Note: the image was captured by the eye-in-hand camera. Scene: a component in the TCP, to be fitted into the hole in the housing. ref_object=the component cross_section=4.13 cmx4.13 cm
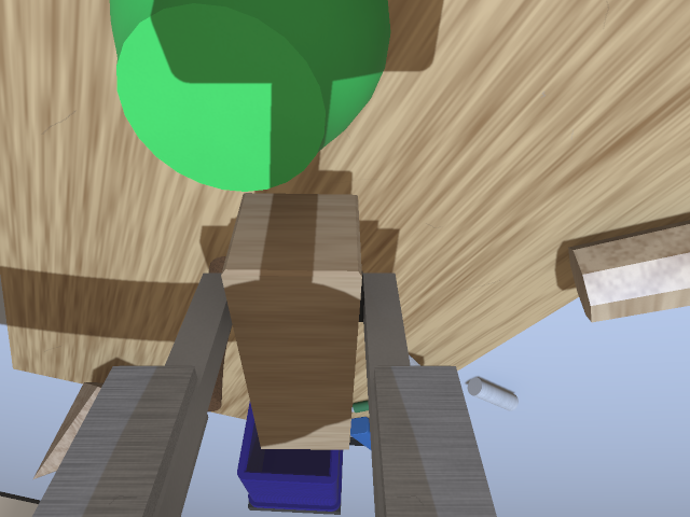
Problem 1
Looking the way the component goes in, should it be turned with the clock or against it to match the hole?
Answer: With it

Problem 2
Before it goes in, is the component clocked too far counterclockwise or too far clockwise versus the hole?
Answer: counterclockwise

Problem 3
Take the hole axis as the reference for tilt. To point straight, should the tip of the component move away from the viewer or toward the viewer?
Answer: away

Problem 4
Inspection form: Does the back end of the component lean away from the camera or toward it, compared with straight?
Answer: The back end leans 6° away from the camera.

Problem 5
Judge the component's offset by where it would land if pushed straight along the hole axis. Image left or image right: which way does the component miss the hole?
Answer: Image right

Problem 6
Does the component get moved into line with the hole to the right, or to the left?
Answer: left

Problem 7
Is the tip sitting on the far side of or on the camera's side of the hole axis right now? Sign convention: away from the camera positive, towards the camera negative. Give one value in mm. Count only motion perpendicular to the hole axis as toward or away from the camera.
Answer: -3

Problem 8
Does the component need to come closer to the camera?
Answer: No.

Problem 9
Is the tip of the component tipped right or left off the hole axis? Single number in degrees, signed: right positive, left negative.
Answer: -2

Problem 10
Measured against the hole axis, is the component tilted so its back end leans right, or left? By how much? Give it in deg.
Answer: Right, 2 degrees
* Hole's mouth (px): (292, 430)
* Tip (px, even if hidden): (307, 409)
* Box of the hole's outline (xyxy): [245, 390, 333, 474]
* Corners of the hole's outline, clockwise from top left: (259, 390), (333, 394), (329, 474), (245, 470)
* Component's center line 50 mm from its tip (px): (304, 351)
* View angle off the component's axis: 28 degrees
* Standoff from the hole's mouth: 31 mm
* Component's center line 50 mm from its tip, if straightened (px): (301, 363)
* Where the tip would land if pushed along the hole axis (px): (310, 431)
